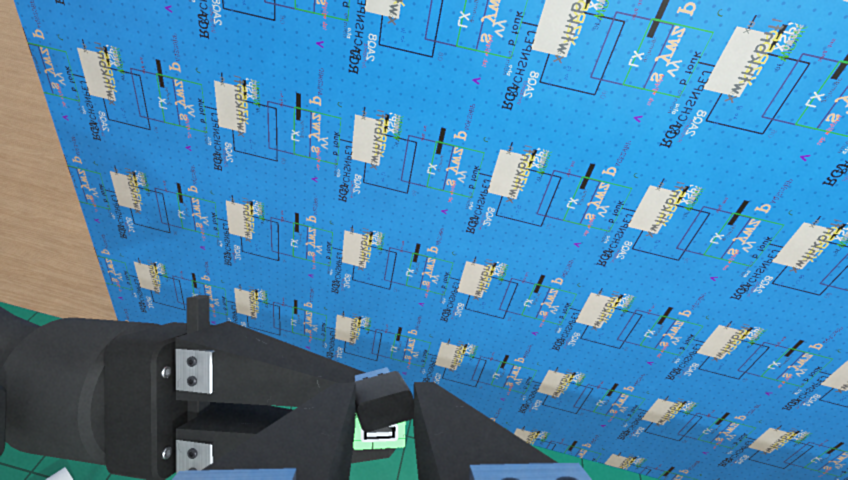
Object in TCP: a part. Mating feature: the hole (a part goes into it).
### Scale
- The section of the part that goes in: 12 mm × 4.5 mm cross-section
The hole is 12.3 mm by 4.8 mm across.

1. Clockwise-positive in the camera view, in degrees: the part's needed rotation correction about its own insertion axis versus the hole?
11.6°
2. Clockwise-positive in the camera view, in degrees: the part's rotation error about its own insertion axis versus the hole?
-11.6°
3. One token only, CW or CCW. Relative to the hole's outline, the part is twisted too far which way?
CCW
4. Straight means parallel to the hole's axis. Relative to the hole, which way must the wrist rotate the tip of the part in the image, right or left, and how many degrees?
Right, 6.4 degrees
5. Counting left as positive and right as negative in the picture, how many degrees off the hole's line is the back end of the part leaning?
-6.4°
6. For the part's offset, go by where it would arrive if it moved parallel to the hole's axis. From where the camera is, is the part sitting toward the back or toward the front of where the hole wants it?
front
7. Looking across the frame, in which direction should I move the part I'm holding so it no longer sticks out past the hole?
To the right.
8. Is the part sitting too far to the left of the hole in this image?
Yes
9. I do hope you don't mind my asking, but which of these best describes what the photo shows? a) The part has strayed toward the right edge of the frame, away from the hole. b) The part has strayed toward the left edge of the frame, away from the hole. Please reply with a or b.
b
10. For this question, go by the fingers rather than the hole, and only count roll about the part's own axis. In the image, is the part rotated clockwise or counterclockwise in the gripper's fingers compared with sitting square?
counterclockwise
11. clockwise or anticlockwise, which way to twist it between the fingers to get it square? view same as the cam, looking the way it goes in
clockwise
